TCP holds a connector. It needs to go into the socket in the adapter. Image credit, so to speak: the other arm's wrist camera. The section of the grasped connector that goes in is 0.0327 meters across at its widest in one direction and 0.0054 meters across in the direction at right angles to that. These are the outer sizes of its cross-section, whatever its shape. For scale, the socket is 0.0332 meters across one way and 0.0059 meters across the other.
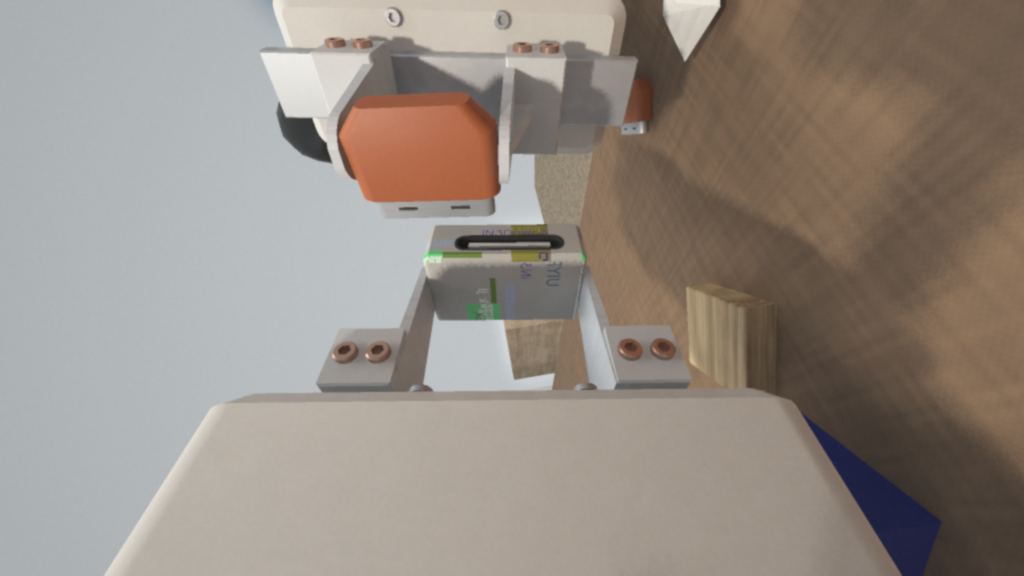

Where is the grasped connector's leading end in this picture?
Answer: (438,212)

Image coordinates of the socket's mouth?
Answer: (509,242)

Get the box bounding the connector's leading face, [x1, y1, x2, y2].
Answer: [380, 205, 495, 219]

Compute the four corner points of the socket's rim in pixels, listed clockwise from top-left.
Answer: (458,237), (559,236), (561,247), (457,248)

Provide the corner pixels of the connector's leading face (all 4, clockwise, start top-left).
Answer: (384,208), (495,205), (494,216), (380,219)

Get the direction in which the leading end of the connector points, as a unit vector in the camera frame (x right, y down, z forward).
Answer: [0.04, 0.67, 0.74]

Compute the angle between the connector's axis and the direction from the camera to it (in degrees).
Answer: 55

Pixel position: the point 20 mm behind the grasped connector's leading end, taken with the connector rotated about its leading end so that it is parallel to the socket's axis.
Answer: (426,142)

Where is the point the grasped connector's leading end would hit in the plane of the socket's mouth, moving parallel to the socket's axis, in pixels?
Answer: (445,250)

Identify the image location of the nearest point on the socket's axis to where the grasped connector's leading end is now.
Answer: (508,204)

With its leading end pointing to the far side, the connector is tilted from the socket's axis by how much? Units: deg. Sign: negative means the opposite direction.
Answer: 3

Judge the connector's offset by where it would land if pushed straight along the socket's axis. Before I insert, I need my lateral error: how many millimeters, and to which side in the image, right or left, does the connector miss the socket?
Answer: 20.4 mm, left

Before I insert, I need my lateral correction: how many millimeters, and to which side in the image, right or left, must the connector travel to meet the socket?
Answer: 20.4 mm, right

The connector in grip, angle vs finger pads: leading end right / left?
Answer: right

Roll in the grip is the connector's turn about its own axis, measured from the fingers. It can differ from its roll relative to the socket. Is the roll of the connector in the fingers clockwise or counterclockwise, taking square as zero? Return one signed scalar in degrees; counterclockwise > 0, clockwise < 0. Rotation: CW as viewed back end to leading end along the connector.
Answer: 0

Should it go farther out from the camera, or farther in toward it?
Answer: Farther out from the camera, 1.6 mm.

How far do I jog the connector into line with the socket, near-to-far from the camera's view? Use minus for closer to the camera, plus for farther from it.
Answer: +1.6 mm

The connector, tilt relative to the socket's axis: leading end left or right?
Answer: right

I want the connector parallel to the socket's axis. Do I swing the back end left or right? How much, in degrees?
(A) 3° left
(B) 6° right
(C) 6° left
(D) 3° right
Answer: D
